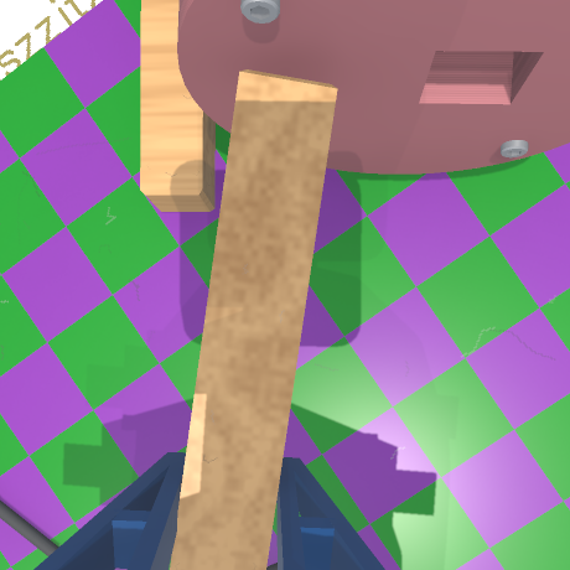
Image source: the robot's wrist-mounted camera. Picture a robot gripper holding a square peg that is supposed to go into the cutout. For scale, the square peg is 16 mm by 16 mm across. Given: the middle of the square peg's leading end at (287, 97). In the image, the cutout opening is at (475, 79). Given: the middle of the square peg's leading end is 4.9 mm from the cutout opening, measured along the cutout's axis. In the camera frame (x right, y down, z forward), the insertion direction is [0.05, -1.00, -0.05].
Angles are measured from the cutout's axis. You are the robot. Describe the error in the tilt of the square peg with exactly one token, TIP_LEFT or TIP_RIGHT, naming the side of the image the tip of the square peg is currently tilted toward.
TIP_RIGHT

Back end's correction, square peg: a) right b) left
a

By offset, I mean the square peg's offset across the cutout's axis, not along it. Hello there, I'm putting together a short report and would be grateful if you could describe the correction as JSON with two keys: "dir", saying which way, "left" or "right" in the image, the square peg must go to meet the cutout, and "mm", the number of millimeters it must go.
{"dir": "right", "mm": 32.5}

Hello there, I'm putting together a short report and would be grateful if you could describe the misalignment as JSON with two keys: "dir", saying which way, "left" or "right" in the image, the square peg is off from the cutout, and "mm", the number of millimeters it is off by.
{"dir": "left", "mm": 32.5}

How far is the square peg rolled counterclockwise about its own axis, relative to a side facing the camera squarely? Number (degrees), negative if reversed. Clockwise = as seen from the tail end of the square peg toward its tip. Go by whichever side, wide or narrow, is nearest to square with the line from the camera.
1

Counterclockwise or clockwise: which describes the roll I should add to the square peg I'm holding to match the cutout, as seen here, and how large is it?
Counterclockwise, 7°.

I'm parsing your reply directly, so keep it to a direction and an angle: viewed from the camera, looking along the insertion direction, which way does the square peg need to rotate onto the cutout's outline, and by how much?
counterclockwise 7°

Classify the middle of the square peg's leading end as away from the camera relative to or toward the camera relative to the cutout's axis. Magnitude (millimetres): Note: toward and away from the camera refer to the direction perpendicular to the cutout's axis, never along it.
Toward, 4.9 mm

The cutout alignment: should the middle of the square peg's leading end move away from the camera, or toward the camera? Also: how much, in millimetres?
Away, 4.9 mm
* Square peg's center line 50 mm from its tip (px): (246, 381)
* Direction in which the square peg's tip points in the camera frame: [0.15, -0.99, -0.05]
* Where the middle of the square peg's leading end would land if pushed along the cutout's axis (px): (288, 68)
